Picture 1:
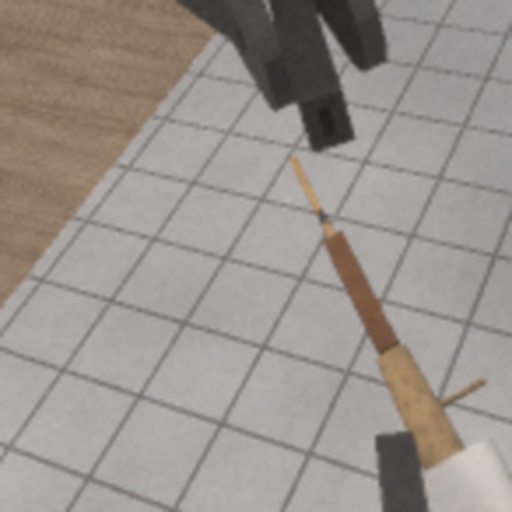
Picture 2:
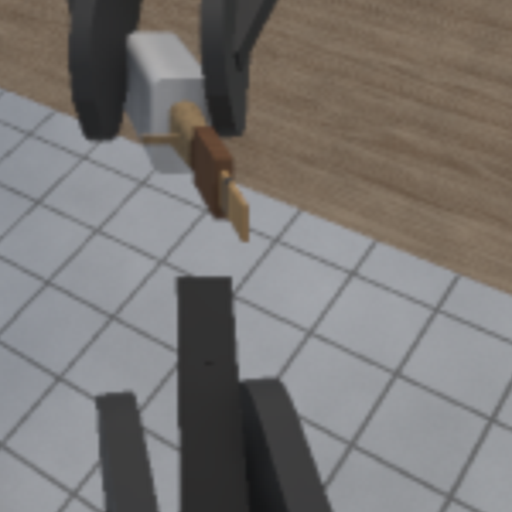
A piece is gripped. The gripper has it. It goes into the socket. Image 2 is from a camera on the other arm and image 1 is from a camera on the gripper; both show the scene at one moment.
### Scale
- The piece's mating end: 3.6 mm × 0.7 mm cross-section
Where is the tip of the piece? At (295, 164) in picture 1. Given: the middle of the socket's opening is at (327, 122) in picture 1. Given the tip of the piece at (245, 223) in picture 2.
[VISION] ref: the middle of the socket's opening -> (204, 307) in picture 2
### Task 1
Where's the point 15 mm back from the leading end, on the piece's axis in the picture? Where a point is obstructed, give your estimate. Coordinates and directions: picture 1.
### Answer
(372, 316)

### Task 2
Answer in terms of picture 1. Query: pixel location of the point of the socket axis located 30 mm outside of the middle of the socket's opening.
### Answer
(410, 394)

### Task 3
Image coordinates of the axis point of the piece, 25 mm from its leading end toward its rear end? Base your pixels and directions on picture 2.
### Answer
(190, 135)

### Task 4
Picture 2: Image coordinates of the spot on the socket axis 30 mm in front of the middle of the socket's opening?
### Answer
(196, 99)

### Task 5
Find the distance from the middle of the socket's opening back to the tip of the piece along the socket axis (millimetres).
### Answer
7.0

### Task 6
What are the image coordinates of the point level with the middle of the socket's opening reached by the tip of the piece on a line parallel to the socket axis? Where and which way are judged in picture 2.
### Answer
(250, 281)

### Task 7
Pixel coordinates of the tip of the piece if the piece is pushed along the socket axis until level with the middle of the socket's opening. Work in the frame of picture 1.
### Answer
(281, 111)

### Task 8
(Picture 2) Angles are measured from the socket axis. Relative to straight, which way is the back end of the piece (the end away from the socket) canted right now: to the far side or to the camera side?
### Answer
Far side

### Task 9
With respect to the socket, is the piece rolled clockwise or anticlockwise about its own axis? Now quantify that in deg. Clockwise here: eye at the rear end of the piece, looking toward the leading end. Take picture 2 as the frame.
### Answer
4 degrees anticlockwise

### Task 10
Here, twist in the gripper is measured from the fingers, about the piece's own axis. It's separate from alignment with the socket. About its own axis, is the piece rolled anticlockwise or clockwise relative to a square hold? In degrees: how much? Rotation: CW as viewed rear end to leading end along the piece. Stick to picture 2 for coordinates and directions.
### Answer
8 degrees anticlockwise

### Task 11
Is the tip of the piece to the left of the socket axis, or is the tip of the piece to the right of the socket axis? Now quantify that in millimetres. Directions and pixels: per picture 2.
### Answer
4.0 mm right

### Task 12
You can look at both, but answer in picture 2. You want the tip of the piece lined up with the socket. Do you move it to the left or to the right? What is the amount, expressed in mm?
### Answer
4.0 mm left

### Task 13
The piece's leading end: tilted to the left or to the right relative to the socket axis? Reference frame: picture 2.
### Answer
Right

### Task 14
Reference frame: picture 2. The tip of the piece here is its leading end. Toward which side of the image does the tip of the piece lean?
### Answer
Right

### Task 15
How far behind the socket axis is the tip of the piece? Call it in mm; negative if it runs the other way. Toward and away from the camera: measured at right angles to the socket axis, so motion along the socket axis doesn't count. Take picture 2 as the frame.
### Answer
-2.8
